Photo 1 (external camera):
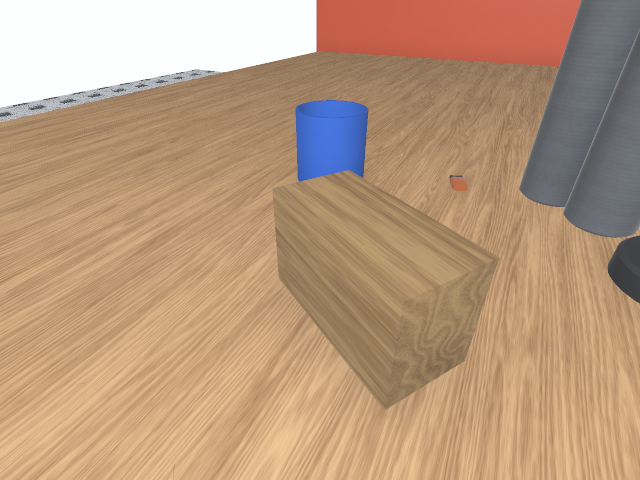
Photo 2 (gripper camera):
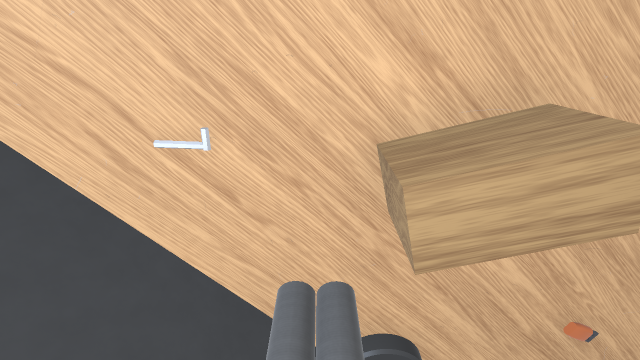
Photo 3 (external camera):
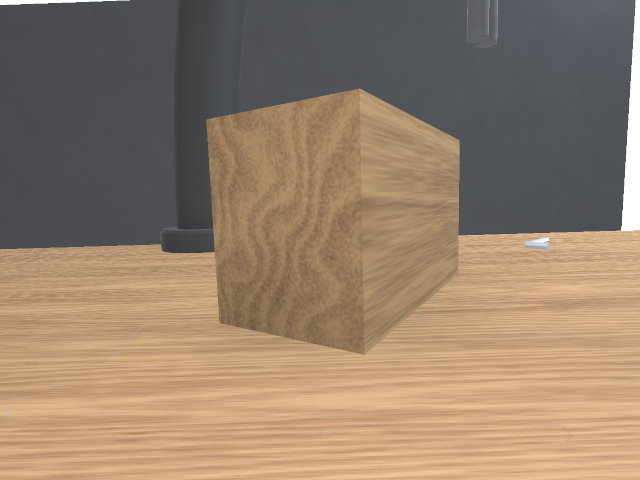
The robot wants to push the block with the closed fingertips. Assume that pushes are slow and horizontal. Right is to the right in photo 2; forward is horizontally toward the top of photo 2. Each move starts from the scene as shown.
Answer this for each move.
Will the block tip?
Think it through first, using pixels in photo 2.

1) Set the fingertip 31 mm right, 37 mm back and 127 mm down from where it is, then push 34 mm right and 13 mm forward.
Center of mass: (488, 181)
Path: (357, 203) to (403, 188)
The push is 11 mm up, and the edge of the base is 63 mm past the center of mass.
Tipping takes table friction over about 5.7, and most tables have less.
Answer: No.

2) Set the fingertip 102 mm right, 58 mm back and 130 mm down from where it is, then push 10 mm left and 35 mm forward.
Center of mass: (488, 181)
Path: (443, 224) to (438, 184)
The push is 9 mm up, and the edge of the base is 32 mm past the center of mass.
Tipping takes table friction over about 3.6, and most tables have less.
Answer: No.

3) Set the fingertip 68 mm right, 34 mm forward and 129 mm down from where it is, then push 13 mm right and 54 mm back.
Center of mass: (488, 181)
Path: (417, 109) to (425, 181)
The push is 9 mm up, and the edge of the base is 35 mm past the center of mass.
Tipping takes table friction over about 3.9, and most tables have less.
Answer: No.
